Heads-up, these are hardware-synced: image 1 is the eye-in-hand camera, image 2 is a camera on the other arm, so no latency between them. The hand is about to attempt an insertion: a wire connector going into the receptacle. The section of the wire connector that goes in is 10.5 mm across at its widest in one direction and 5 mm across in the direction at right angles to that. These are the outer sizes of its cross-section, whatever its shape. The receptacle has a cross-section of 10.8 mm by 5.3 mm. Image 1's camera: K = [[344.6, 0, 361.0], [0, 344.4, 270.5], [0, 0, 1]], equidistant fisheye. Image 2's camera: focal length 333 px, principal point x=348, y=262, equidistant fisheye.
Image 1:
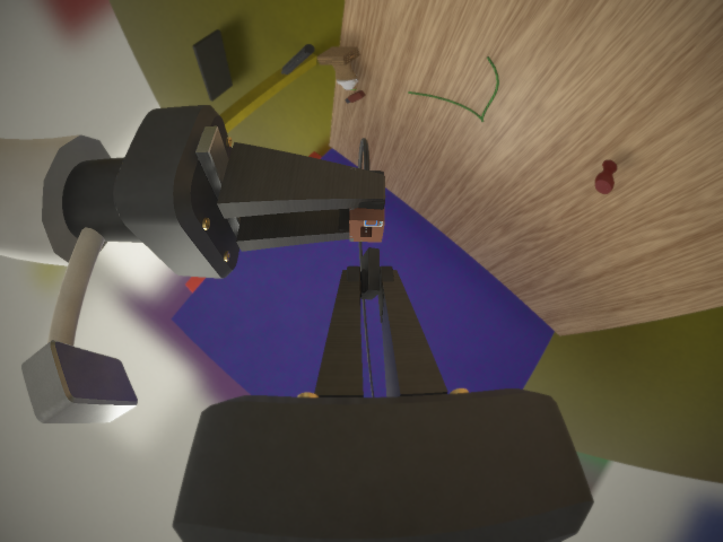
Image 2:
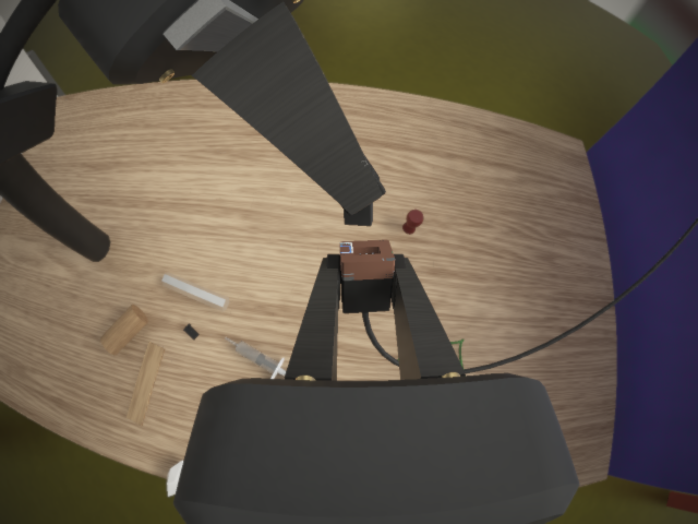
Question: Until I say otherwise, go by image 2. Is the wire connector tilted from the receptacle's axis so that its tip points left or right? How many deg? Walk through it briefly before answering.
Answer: Tip at x=358, y=222
10 mm back along its center line: x=357, y=199
If it were straight, that would be at x=359, y=199
The difference has a component of 1.2 px left
At about 2.72 px/mm, that's 1.2 / 2.72 = 0.4 mm
Its tail end leans asin(0.4 / 10) = 2° that way, so its tip points right
Final answer: Right, 2°

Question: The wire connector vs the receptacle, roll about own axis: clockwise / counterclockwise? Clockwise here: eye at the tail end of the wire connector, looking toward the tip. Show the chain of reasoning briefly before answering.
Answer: Across its tip, its midline runs from x=345, y=222 to x=372, y=223
Matched to the receptacle, that would run from x=345, y=223 to x=372, y=221
So it's rolled about 16° clockwise
Final answer: Clockwise

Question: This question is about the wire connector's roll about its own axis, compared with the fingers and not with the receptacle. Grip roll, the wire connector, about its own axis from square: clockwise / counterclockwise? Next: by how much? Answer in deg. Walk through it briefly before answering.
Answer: Across its tip, its midline runs from x=345, y=222 to x=372, y=223
Square in the fingers, that would run from x=345, y=223 to x=372, y=221
So it's rolled about 15° clockwise
Final answer: Clockwise, 15°
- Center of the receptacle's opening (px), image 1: x=366, y=231
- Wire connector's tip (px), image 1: x=370, y=253
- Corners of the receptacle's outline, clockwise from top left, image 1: x=360, y=226, x=372, y=226, x=371, y=237, x=360, y=237
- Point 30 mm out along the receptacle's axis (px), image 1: x=365, y=295
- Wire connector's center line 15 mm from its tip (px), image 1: x=370, y=285
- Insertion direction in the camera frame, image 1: [0.02, -0.93, 0.36]
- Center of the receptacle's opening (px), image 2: x=366, y=250
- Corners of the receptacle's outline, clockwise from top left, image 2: x=352, y=247, x=379, y=246, x=381, y=253, x=353, y=254
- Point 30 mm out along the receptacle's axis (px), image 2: x=368, y=179
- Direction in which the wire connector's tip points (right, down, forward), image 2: [0.04, 0.81, 0.58]
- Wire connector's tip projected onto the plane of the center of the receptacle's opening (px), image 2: x=358, y=248
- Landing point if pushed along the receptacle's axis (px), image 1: x=370, y=228

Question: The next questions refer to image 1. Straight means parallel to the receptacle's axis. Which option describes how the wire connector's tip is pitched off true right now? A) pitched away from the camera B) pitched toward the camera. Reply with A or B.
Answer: A

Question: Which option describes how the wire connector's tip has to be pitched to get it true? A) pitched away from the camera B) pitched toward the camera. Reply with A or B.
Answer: B
